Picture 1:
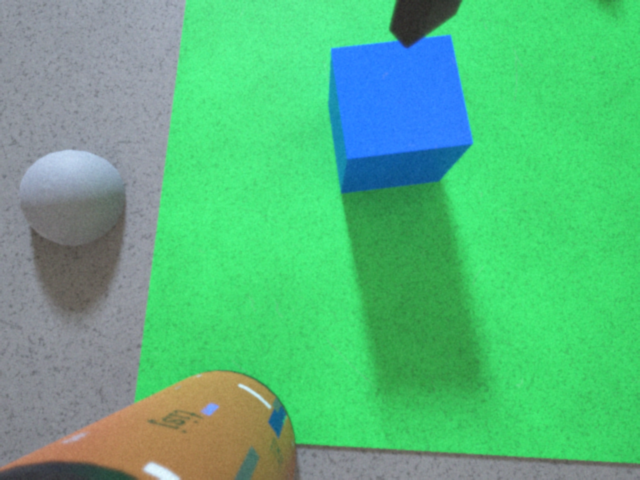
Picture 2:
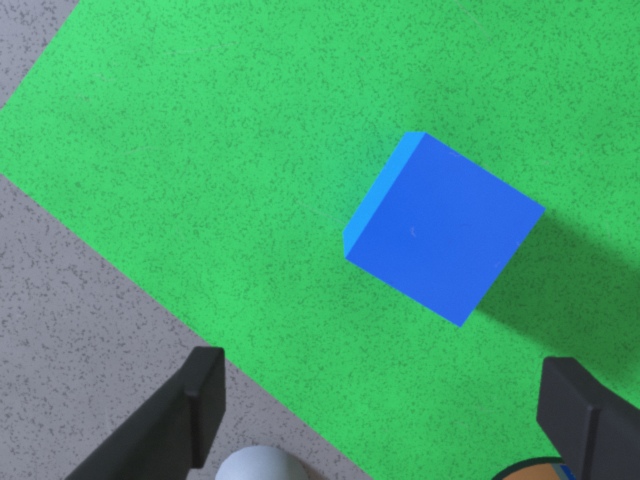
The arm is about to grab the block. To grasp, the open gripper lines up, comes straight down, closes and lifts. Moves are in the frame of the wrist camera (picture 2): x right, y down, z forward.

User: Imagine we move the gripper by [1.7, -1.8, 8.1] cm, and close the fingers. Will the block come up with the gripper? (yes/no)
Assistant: no

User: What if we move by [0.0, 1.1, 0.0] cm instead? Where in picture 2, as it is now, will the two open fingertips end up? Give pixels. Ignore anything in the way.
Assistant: [226, 431] and [538, 442]

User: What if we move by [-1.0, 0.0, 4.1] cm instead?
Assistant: [216, 339] and [439, 346]
